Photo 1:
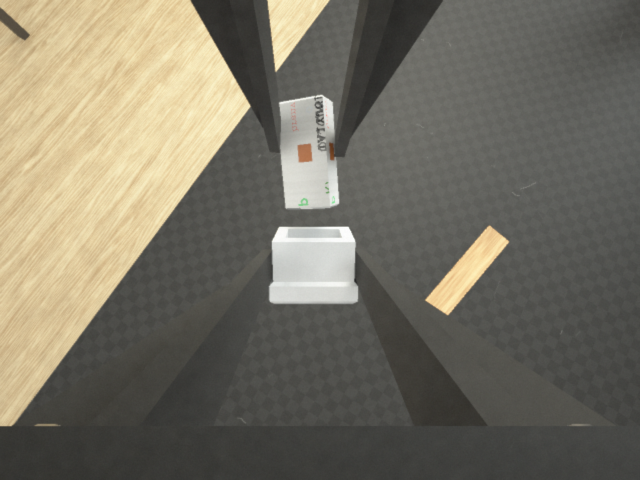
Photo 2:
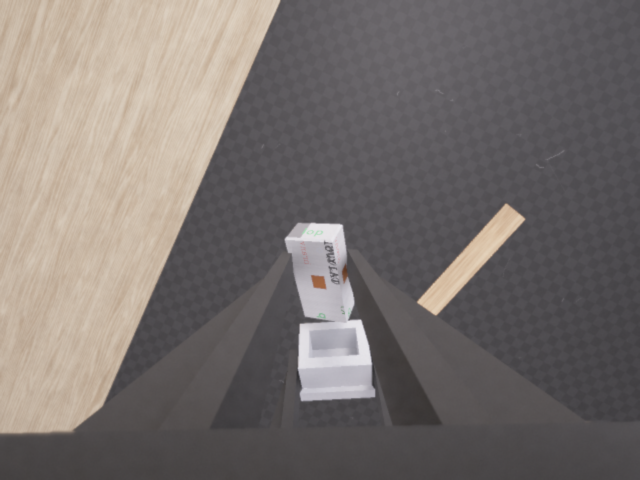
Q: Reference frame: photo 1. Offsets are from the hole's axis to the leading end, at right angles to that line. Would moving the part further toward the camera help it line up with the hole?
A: Yes

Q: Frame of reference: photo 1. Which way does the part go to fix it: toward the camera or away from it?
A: Toward the camera, 11.1 mm.

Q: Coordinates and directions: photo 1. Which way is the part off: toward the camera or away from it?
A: Away from the camera, 11.1 mm.

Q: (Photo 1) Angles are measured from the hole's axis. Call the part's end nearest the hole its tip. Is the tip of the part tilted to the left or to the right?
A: The tip is tilted to the right.

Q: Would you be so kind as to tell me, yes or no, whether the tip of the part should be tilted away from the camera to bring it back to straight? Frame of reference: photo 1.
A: Yes
